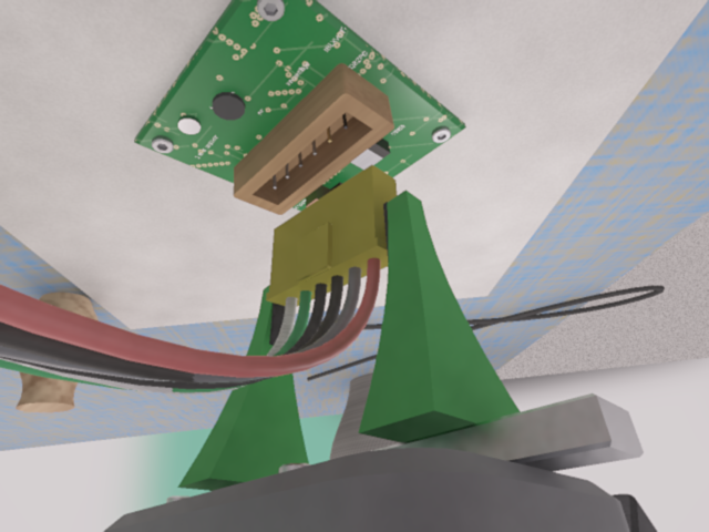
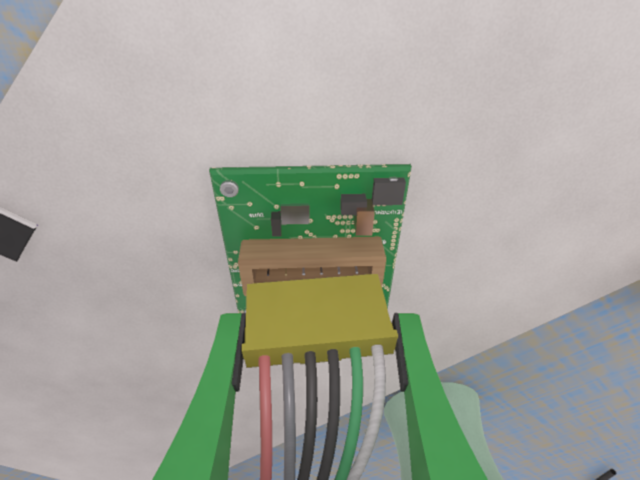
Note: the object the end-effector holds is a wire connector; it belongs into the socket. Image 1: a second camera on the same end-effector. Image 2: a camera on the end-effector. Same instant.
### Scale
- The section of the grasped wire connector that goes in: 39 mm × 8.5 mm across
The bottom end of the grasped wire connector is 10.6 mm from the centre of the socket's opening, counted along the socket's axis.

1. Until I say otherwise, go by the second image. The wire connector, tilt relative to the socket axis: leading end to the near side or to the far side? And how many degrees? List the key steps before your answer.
If it were straight, the wire connector would be seen about 47° from end-on
It's seen about 51° from end-on
Its tail end leans 51 - 47 = 4° to the far side, so its leading end points to the near side
So: 4° to the near side

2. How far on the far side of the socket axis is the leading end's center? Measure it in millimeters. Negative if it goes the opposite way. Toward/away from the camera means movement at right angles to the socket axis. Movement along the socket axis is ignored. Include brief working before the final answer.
The second image: leading end at (313, 287), socket at (312, 277)
The first image: leading end at (330, 205), socket at (307, 164)
Let g be the gap along the axis, d the offset away from the second image's camera, and s the offset to the right in the second image
s ≈ 0.1 mm
In the second image it looks 3.1 mm out along the axis: 0.72 g + 0.7 d = 3.1
In the first image it looks 11.0 mm out along the axis: 0.77 g - 0.42 d + 0.48 s = 11.0
Solving: g = 10.7 mm, d = -6.5 mm
So: -6.5

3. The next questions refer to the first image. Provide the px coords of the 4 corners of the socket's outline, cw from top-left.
(251, 194), (346, 111), (373, 129), (278, 205)

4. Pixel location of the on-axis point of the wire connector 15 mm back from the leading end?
(329, 255)

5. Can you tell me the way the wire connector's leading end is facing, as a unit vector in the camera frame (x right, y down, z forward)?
[-0.02, -0.89, 0.45]

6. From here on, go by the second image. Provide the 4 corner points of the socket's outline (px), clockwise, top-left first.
(251, 268), (372, 265), (370, 284), (254, 288)

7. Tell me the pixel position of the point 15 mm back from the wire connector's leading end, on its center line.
(318, 329)

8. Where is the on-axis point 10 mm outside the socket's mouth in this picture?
(313, 299)

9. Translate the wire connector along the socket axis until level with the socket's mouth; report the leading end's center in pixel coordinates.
(312, 262)

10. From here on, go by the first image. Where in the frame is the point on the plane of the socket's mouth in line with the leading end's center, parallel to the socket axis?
(326, 173)

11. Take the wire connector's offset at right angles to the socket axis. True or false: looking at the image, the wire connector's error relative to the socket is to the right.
True
